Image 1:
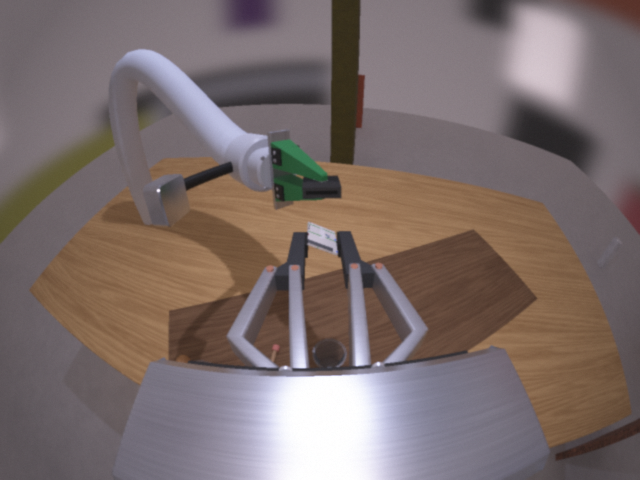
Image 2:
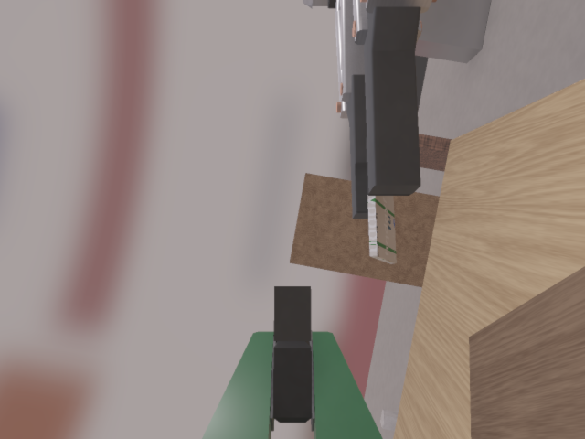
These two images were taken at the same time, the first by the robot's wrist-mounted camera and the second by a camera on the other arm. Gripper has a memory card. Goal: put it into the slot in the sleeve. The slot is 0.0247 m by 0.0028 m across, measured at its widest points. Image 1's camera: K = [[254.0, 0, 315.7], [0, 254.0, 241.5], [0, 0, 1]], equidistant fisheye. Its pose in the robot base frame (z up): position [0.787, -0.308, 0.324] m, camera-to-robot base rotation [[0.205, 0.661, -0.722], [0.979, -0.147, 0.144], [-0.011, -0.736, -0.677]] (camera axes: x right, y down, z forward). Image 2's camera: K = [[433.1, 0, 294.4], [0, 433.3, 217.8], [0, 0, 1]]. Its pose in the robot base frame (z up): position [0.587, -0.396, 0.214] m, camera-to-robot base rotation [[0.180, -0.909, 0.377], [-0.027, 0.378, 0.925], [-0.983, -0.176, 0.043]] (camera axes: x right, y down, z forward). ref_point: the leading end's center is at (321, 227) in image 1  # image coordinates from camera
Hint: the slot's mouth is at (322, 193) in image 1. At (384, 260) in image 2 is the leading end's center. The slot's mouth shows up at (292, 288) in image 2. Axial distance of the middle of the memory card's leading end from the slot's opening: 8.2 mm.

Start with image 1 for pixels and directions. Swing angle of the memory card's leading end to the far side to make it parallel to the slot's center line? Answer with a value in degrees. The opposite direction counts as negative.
0
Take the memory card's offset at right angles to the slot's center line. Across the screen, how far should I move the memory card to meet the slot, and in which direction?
2.7 mm to the right
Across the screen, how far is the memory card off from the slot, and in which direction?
2.7 mm to the left
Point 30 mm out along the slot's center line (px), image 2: (293, 190)
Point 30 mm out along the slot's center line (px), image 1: (323, 208)
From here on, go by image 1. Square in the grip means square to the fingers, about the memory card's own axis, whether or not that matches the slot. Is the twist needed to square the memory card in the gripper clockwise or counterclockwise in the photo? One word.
counterclockwise
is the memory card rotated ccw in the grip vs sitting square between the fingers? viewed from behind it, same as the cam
no
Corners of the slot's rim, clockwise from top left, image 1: (306, 191), (337, 191), (337, 194), (306, 195)
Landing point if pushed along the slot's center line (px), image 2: (385, 288)
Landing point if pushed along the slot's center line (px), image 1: (321, 223)
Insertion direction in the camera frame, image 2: [0.00, 0.98, -0.20]
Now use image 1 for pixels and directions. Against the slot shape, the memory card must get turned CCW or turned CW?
CCW
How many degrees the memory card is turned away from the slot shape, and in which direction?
25° clockwise
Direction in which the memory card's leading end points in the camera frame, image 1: [-0.01, -0.53, 0.85]
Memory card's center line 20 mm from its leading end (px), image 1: (322, 240)
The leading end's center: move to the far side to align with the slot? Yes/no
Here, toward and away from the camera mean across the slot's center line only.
No
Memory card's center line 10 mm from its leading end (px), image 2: (382, 227)
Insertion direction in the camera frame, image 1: [-0.01, -0.53, 0.85]
